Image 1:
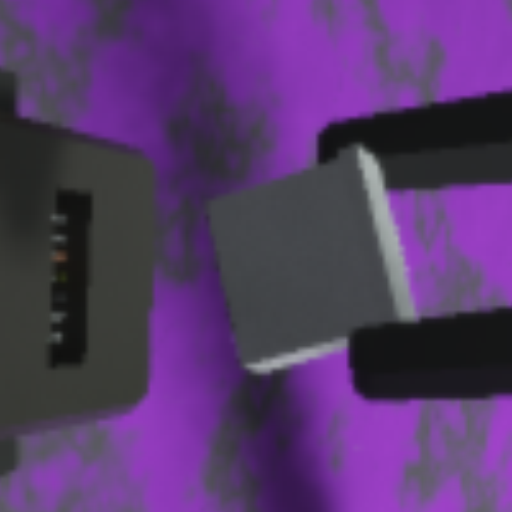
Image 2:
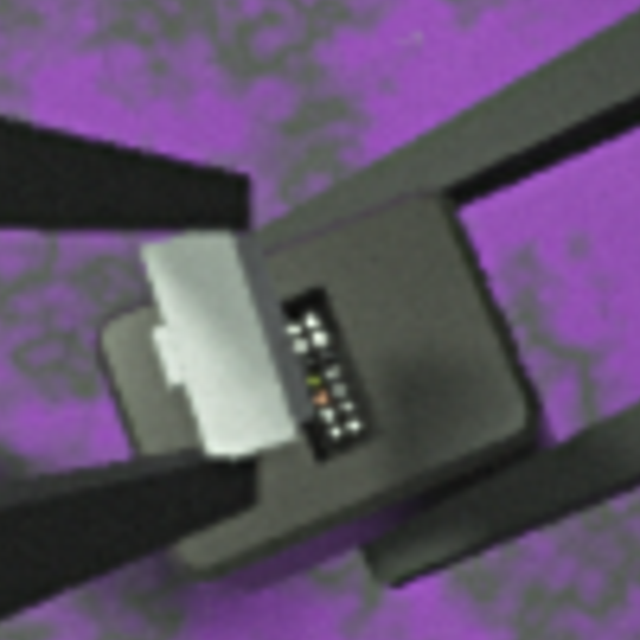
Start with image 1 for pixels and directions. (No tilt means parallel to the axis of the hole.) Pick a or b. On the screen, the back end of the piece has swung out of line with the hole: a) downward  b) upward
b

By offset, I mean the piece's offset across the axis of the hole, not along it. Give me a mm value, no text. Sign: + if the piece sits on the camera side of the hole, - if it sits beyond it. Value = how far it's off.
-2.1

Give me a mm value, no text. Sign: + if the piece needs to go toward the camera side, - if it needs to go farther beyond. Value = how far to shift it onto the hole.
2.1

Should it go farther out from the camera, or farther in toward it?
Farther in toward the camera, 2.1 mm.

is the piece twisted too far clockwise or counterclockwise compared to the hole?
clockwise

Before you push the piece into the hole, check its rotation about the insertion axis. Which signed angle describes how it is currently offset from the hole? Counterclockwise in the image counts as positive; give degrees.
-6°

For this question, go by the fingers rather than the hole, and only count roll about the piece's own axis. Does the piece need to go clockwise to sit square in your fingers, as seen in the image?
Yes

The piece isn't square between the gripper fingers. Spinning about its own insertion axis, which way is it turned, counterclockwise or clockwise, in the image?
counterclockwise

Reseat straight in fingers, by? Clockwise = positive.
+16°
